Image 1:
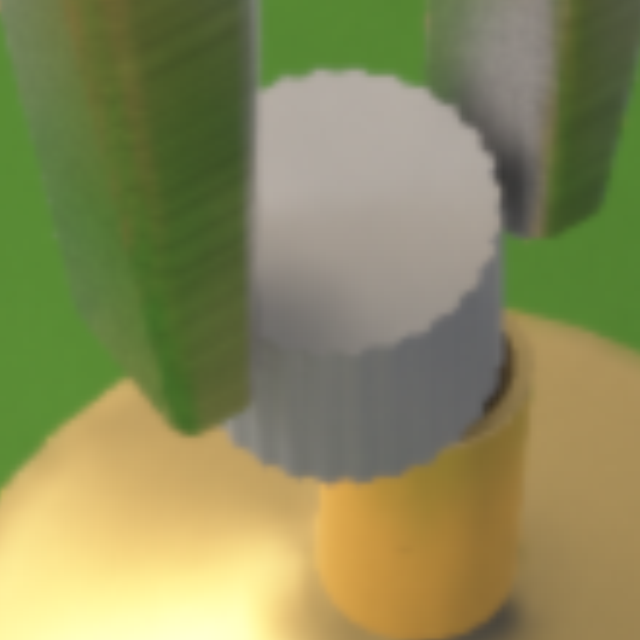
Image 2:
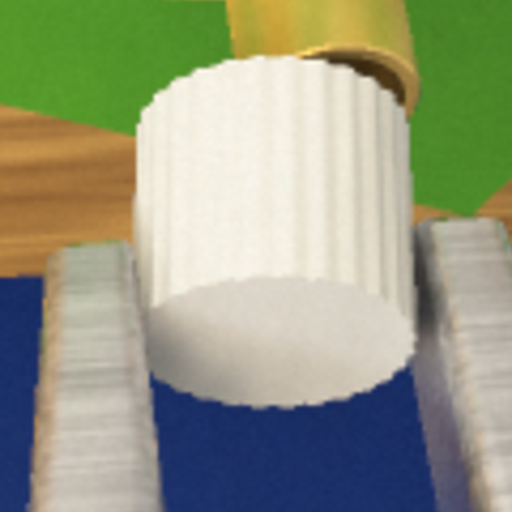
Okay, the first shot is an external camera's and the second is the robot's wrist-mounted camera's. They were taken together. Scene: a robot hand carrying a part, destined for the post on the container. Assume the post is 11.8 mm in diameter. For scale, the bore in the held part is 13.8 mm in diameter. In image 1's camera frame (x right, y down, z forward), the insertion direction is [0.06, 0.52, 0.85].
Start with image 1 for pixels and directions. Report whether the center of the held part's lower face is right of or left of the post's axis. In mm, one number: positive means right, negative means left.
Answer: -4.6

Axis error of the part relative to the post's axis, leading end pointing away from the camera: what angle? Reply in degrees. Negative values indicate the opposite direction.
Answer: 7

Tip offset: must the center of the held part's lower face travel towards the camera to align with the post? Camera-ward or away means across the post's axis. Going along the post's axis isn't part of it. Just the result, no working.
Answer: no

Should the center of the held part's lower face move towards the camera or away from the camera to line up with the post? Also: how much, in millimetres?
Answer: 1.4 mm away

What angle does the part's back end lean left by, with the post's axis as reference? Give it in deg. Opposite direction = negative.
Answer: 3
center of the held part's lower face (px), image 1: (346, 345)
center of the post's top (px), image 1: (428, 362)
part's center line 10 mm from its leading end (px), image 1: (340, 258)
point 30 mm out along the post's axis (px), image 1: (447, 26)
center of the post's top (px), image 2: (332, 104)
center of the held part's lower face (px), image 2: (272, 134)
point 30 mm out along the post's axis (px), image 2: (403, 506)
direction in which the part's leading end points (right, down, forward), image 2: [0.01, -0.90, 0.44]
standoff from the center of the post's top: 3.3 mm
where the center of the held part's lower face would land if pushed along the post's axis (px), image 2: (266, 93)
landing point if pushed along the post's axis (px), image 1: (345, 379)

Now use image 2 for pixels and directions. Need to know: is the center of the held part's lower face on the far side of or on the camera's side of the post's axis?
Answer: camera's side

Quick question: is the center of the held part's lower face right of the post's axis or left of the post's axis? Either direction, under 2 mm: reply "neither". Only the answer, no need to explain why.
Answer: left
